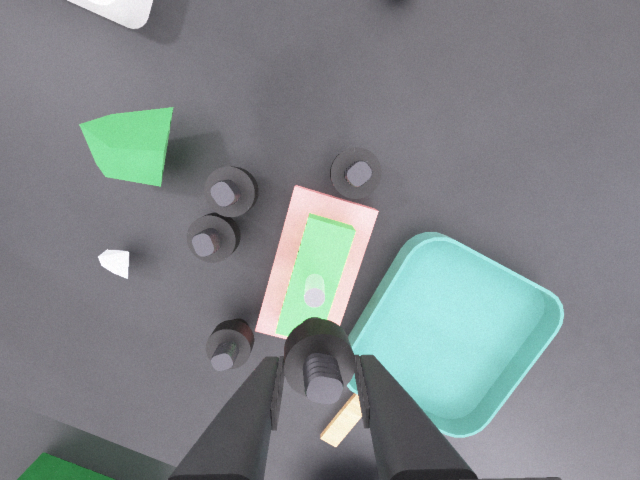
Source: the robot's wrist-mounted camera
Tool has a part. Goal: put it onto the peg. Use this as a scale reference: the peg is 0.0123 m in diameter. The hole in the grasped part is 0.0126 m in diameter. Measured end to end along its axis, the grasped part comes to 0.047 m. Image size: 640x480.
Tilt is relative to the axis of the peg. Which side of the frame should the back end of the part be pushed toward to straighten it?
Left

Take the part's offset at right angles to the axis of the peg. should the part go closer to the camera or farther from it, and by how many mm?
closer to the camera, 11.7 mm

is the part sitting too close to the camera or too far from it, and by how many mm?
too far from the camera, 11.7 mm
